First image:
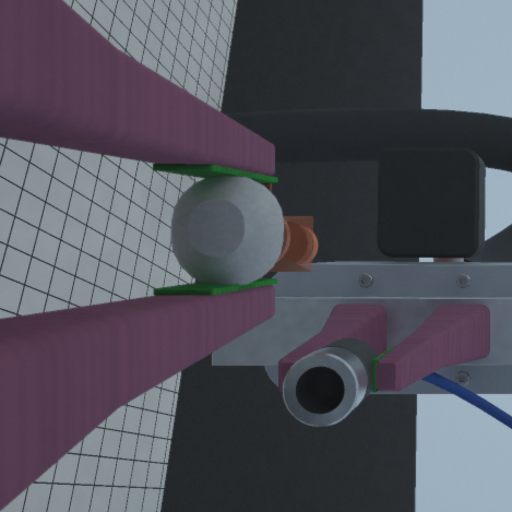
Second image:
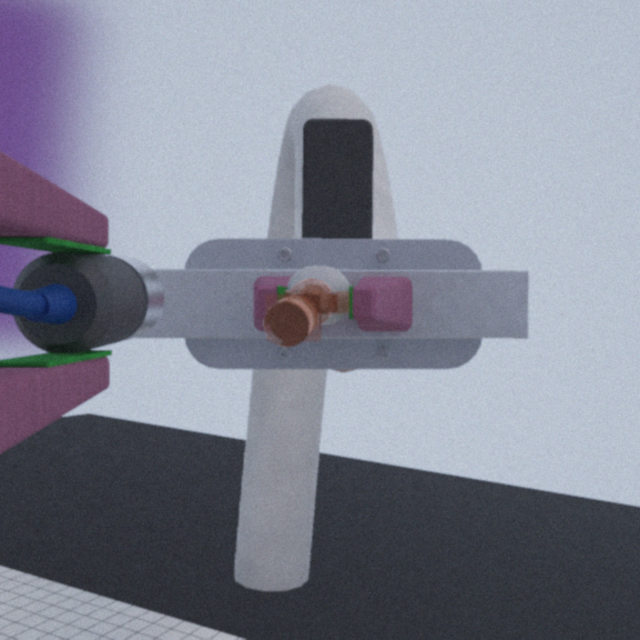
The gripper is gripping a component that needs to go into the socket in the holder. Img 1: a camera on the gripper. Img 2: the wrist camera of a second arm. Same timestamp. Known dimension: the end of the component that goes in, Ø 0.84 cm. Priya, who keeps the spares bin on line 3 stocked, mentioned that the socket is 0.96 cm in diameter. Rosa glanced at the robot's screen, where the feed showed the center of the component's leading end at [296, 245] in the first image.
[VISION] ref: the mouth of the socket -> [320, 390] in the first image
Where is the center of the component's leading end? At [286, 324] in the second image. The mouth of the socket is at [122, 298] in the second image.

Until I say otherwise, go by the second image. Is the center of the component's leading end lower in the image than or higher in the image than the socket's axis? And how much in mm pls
lower, 10.7 mm
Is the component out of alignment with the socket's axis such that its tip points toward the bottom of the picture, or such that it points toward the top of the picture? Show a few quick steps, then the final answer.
Tip at [286, 324]
30 mm back along its center line: [311, 301]
If it were straight, that would be at [305, 314]
The difference has a component of 11.4 px toward the top of the picture
At about 4.47 px/mm, that's 11.4 / 4.47 = 2.6 mm
Its back end leans asin(2.6 / 30) = 5° that way, so its tip points toward the bottom of the picture
So: down
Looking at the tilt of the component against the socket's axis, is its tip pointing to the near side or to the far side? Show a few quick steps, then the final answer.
Tip at [286, 324]
30 mm back along its center line: [311, 301]
If it were straight, that would be at [305, 314]
The difference has a component of 9.0 px to the near side
At about 4.45 px/mm, that's 9.0 / 4.45 = 2.0 mm
Its back end leans asin(2.0 / 30) = 4° that way, so its tip points to the far side
So: far side
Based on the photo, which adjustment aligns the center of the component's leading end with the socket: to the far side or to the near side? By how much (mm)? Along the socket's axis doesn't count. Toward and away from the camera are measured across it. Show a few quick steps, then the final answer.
The second image: tip at [286, 324], socket at [122, 298]
The first image: tip at [296, 245], socket at [320, 390]
Let g be the gap along the axis, d the offset away from the second image's camera, and s the offset downward in the second image
s ≈ 10.7 mm
In the second image it looks 26.6 mm out along the axis: 0.37 g - 0.92 d + 0.11 s = 26.6
In the first image it looks -12.4 mm out along the axis: 0.34 g + 0.7 d + 0.63 s = -12.4
Solving: g = 0.3 mm, d = -27.5 mm
So: far side, 27.5 mm
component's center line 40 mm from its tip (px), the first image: [229, 230]
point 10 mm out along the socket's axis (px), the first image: [304, 401]
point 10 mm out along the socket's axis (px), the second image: [143, 296]
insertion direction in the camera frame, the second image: [0.00, 0.07, -1.00]
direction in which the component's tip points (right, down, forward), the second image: [-0.05, 0.17, -0.98]
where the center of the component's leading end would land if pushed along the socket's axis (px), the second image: [285, 324]
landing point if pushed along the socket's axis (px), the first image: [297, 245]
